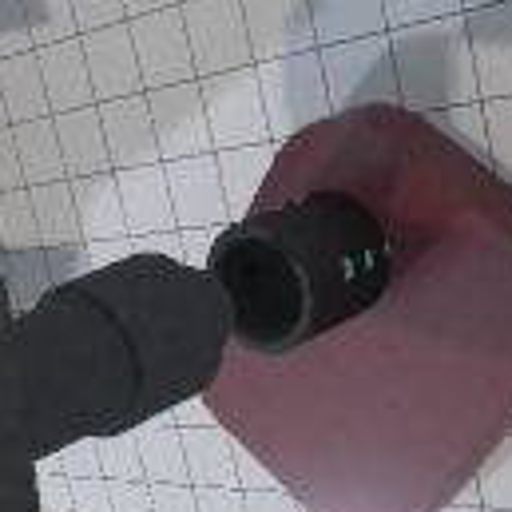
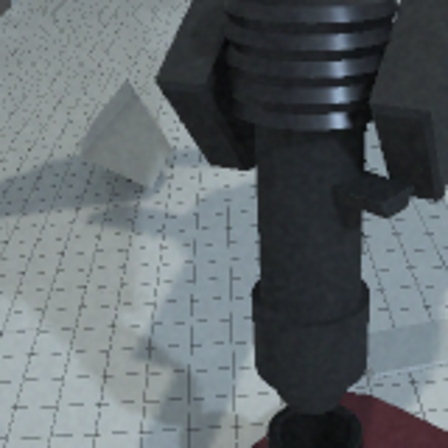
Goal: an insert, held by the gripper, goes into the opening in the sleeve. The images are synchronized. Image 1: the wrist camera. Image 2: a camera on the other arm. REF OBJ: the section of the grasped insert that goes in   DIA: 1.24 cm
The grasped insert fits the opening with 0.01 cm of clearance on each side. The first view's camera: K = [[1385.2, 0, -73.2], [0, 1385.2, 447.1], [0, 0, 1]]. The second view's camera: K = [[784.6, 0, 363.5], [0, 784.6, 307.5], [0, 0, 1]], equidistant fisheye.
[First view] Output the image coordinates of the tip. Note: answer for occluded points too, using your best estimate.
[203, 307]
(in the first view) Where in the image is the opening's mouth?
[256, 290]
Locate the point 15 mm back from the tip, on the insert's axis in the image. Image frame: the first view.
[115, 347]
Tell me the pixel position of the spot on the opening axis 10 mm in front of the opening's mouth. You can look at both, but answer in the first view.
[202, 315]
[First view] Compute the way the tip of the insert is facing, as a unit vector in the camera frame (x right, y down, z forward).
[0.77, -0.36, 0.53]
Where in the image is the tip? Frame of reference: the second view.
[311, 395]
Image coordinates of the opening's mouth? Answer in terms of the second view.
[314, 429]
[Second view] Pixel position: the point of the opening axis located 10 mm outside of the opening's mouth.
[314, 385]
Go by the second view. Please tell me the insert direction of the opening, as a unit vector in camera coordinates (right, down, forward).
[-0.03, 0.83, 0.55]
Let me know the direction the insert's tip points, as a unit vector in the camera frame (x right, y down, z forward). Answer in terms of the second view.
[-0.03, 0.83, 0.55]
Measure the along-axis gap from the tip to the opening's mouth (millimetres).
8.5
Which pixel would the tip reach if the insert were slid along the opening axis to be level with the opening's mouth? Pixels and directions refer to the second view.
[312, 433]
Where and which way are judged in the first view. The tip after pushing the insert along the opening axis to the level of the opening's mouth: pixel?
[249, 285]
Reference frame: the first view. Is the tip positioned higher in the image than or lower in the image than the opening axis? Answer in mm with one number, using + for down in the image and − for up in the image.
-0.8
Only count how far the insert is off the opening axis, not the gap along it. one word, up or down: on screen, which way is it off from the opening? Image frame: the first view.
up
